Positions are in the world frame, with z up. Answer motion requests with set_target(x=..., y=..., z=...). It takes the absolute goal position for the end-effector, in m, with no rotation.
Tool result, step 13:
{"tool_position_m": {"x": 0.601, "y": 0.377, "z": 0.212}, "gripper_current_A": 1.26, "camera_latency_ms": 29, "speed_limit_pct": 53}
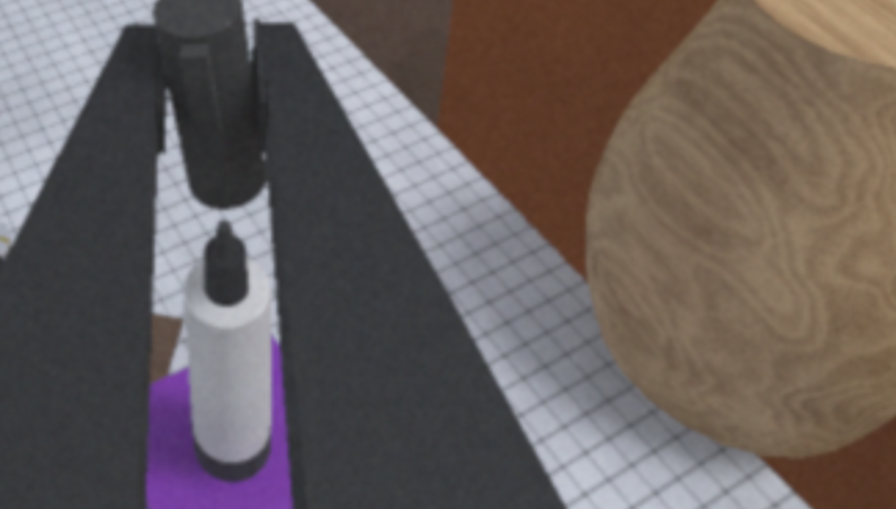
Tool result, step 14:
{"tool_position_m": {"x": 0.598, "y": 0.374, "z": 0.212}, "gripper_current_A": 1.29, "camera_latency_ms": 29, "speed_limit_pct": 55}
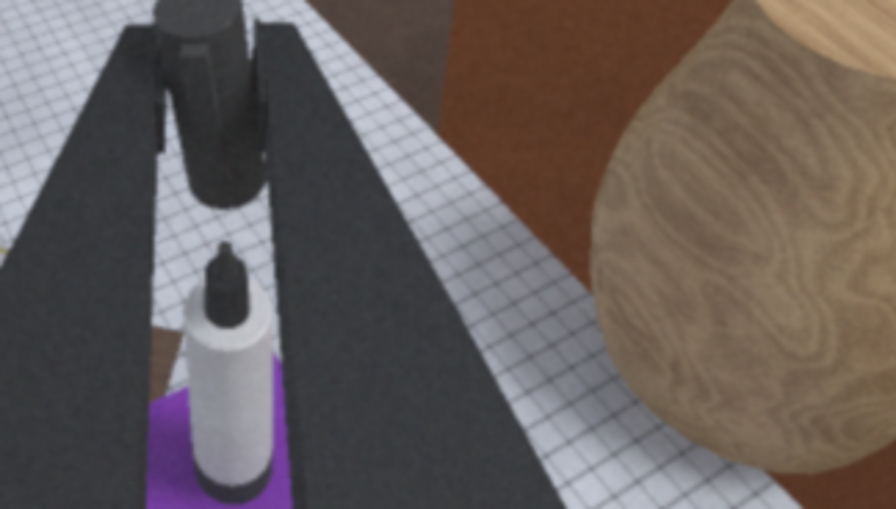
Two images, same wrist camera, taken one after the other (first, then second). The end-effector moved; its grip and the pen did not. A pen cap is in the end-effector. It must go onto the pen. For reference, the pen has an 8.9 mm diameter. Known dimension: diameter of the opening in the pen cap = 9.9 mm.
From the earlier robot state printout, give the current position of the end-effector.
{"x": 0.598, "y": 0.374, "z": 0.212}
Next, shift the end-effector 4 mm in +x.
set_target(x=0.602, y=0.374, z=0.212)
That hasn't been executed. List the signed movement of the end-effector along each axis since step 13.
{"x": -0.003, "y": -0.003, "z": 0.000}
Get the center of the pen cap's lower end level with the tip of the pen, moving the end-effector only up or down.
set_target(x=0.598, y=0.374, z=0.186)
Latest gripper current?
1.29 A
